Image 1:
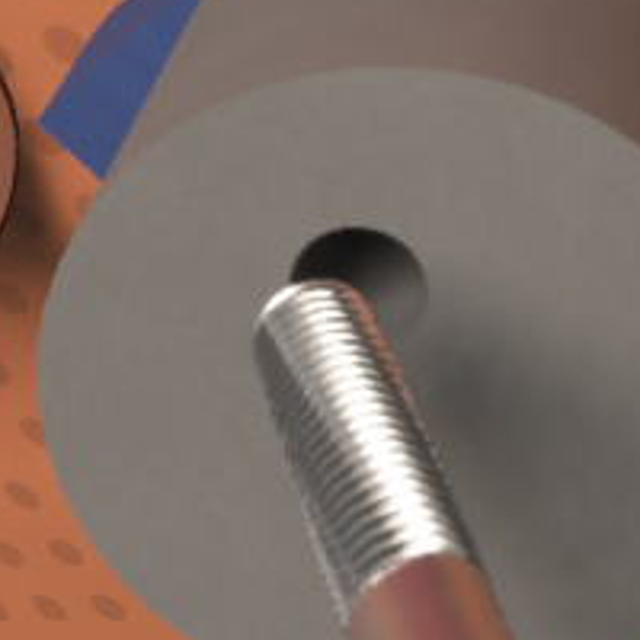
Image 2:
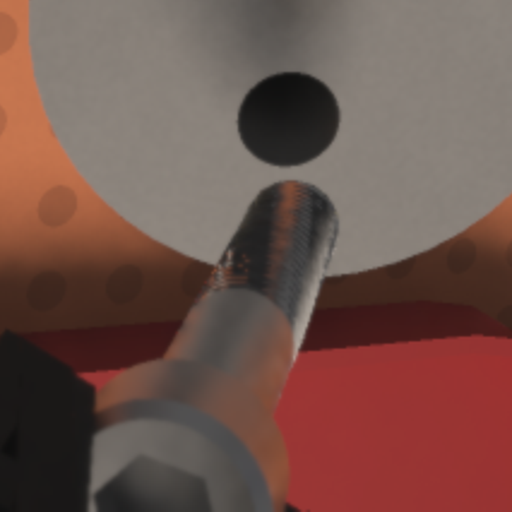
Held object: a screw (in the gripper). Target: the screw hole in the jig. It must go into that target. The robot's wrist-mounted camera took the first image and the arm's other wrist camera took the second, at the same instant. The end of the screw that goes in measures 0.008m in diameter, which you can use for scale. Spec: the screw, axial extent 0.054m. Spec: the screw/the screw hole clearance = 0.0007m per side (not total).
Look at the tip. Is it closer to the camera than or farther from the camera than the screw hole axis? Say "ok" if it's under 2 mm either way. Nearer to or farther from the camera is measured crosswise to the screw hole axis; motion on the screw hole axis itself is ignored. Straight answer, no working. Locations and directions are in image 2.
Farther

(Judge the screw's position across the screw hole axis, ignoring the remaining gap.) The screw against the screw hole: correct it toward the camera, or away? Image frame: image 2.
toward the camera

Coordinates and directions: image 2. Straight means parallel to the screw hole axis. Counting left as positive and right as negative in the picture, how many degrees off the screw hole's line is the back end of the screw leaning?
12°

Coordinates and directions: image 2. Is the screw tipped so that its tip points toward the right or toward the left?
Its tip points toward the right.

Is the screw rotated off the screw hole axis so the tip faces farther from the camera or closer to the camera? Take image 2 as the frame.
Farther

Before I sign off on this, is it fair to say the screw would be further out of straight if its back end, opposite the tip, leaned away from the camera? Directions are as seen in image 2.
No
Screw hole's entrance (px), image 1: (358, 288)
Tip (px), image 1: (312, 332)
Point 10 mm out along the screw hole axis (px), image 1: (337, 367)
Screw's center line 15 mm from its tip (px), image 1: (365, 470)
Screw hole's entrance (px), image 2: (288, 119)
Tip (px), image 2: (293, 224)
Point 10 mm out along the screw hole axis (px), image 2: (304, 170)
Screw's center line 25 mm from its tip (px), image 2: (245, 327)
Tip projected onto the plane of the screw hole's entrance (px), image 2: (274, 158)
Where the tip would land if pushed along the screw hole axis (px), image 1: (341, 238)
